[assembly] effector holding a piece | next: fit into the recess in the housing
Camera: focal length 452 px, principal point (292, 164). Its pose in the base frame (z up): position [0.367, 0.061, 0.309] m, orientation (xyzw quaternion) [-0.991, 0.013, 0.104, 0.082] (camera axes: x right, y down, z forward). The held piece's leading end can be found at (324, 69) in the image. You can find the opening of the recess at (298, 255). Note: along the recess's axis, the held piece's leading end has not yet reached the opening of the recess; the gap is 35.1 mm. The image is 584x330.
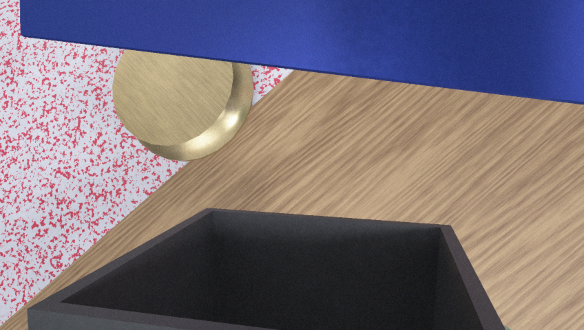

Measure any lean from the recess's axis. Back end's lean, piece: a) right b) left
a
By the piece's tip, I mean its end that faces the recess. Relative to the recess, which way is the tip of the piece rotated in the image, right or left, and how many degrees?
Left, 5 degrees
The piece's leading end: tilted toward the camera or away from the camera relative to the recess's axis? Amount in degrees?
Away, 5°
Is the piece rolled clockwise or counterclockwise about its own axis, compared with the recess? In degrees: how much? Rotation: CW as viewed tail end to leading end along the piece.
Clockwise, 4°
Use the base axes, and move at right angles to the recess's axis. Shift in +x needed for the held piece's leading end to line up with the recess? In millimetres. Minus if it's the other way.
-5.4
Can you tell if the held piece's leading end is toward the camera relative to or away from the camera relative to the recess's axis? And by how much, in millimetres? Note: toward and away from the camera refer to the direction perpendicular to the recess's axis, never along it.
Toward, 11.8 mm
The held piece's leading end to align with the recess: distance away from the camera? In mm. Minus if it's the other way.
11.8
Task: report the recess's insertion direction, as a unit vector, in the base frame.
[-0.09, -0.95, -0.28]
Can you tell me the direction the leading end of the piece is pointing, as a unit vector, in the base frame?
[-0.20, -0.92, -0.35]
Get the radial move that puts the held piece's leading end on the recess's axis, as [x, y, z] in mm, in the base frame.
[-5.4, 3.6, -10.5]
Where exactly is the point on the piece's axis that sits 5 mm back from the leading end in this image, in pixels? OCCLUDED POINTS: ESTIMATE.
(328, 37)
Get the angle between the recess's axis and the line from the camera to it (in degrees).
71°
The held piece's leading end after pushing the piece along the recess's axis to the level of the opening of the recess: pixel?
(317, 278)
